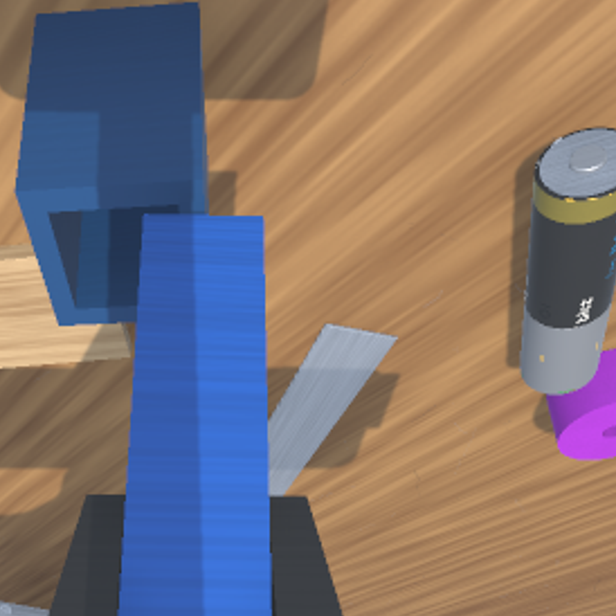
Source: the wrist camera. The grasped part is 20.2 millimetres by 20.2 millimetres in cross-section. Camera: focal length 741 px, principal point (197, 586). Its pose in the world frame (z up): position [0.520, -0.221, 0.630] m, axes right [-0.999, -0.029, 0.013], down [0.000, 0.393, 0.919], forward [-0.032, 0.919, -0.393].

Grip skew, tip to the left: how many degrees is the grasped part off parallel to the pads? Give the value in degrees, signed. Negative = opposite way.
-1
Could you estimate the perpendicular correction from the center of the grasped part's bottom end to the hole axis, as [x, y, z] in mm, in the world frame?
[14.6, 2.0, 0.0]
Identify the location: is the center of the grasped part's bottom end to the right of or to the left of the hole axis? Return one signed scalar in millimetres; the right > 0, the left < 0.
+15
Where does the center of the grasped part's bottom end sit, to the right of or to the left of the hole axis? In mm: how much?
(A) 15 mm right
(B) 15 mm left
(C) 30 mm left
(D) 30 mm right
A
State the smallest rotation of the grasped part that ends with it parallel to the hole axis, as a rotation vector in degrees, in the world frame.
[1, -2, 0]
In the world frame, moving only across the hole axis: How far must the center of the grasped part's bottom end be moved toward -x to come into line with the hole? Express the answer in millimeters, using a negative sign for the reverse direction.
-15
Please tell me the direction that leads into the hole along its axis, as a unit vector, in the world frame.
[0.00, 0.00, -1.00]
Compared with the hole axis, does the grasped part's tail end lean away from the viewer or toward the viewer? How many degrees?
Away, 1°
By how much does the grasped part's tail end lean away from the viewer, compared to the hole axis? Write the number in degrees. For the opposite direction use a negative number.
+1
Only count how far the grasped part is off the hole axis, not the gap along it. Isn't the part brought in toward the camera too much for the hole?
Yes
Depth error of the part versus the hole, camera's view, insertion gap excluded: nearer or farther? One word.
nearer
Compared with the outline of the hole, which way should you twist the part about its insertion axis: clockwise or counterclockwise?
Twist it counterclockwise.
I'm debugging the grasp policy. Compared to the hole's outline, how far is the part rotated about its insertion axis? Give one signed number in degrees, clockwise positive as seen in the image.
4°
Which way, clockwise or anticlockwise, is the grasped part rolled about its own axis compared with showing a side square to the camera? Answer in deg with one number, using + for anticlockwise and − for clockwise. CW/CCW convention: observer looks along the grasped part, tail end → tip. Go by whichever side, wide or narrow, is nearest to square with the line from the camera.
0
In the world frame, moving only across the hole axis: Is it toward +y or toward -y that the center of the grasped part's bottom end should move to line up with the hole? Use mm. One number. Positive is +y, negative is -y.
+2
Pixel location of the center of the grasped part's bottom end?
(202, 262)
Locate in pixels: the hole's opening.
(122, 261)
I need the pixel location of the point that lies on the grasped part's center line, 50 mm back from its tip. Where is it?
(197, 507)
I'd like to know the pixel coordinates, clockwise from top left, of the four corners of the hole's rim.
(47, 212), (178, 204), (188, 303), (75, 309)
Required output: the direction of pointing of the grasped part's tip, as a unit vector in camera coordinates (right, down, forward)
[0.02, -0.93, 0.38]
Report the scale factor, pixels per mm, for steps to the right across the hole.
5.5
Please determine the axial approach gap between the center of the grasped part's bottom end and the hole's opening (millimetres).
2 mm
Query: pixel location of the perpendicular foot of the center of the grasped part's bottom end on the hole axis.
(122, 269)
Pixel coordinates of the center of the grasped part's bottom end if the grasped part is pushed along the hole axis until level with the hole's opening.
(202, 253)
